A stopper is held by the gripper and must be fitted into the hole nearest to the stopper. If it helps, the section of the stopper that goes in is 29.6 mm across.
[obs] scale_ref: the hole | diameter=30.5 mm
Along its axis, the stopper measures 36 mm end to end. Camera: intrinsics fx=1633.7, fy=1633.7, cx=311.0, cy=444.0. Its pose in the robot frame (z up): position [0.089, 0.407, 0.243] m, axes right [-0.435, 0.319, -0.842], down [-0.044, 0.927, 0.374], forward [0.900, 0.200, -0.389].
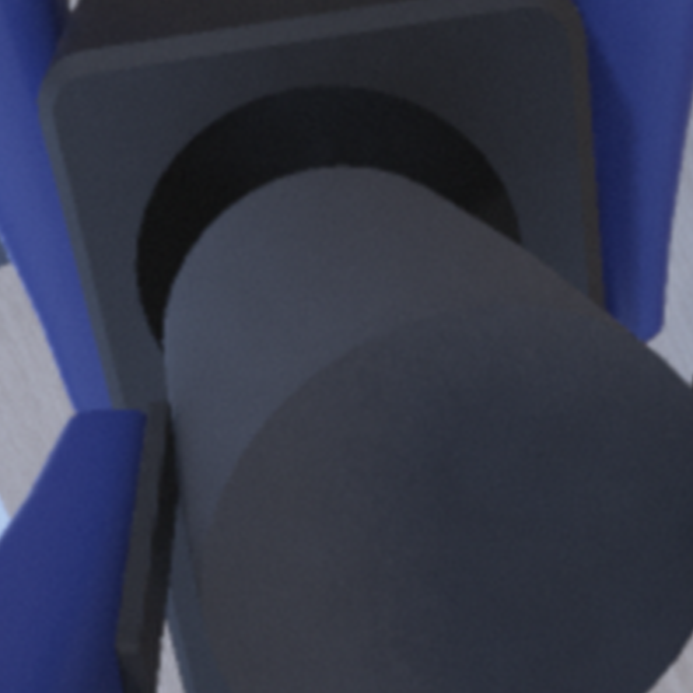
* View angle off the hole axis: 25°

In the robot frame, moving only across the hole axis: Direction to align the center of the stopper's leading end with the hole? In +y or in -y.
-y
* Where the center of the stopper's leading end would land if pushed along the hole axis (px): (332, 297)

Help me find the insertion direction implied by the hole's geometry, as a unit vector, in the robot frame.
[0.79, -0.31, -0.53]

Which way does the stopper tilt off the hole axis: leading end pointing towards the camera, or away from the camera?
Away

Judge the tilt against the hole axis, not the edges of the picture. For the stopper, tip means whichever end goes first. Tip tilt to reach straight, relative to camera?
5° toward the camera.

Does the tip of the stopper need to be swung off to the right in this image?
Yes.

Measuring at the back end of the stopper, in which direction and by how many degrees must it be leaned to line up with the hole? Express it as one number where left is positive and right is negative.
+12°

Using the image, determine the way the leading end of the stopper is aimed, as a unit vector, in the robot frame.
[0.90, -0.29, -0.32]

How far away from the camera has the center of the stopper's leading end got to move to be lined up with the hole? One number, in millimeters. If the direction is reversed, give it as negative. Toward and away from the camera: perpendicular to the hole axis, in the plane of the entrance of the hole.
-2.2
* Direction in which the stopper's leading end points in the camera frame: [-0.21, -0.43, 0.88]

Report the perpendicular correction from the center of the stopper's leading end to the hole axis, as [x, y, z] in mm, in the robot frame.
[-0.8, -2.0, 0.0]
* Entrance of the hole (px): (329, 273)
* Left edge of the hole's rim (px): (136, 277)
